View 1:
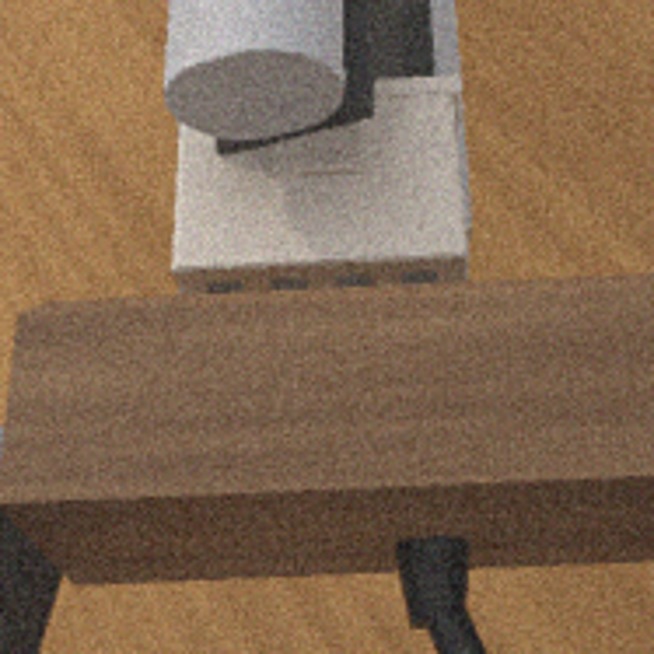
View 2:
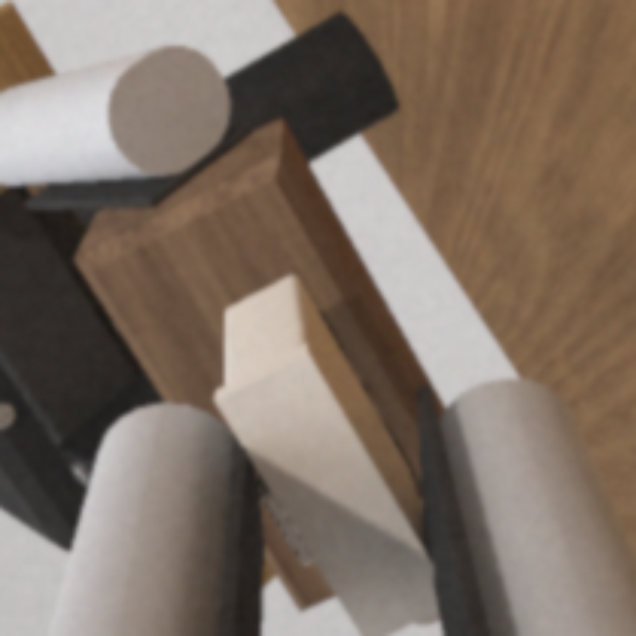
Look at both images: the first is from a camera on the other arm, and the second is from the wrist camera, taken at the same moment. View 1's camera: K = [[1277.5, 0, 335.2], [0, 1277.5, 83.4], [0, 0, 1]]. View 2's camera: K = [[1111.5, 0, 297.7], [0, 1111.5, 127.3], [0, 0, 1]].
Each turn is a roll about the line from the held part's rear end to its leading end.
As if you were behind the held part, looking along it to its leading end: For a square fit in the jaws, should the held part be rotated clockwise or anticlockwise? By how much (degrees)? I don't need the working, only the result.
24 degrees clockwise
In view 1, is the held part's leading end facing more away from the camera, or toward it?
toward
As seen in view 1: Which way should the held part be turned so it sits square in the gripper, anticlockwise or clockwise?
anticlockwise
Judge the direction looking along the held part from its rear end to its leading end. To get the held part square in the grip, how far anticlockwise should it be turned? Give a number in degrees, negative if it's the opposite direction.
-24
